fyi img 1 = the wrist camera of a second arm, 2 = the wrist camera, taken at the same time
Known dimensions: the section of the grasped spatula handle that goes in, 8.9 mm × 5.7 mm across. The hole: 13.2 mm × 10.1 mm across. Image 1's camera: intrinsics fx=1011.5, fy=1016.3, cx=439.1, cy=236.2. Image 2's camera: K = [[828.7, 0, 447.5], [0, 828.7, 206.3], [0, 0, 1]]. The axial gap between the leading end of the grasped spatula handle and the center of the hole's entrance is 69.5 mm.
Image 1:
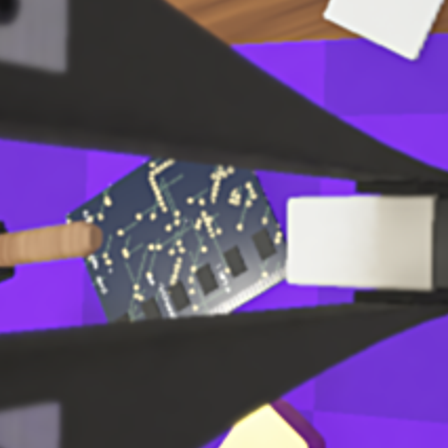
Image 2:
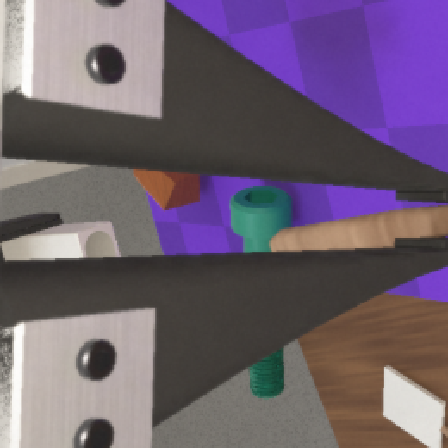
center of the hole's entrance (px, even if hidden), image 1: (311, 241)
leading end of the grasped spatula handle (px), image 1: (95, 237)
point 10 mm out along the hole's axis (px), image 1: (276, 240)
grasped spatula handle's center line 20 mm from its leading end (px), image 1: (49, 244)
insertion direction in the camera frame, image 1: [0.79, 0.01, -0.61]
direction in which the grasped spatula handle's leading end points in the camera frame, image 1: [0.79, -0.08, -0.61]
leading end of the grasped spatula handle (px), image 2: (275, 247)
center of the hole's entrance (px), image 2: (101, 252)
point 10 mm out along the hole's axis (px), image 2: (124, 251)
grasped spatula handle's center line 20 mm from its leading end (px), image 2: (336, 237)
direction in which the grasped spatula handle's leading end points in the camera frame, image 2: [-0.86, 0.15, 0.50]
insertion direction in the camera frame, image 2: [-0.88, 0.06, 0.48]
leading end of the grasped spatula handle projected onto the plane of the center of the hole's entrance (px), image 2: (92, 256)
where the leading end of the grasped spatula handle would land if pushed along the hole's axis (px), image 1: (299, 240)

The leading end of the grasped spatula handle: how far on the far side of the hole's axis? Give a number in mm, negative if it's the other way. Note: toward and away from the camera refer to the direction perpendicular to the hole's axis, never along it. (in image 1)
-3.2

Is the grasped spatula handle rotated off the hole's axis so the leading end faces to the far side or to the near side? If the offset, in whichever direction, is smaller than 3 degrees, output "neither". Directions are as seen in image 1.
neither
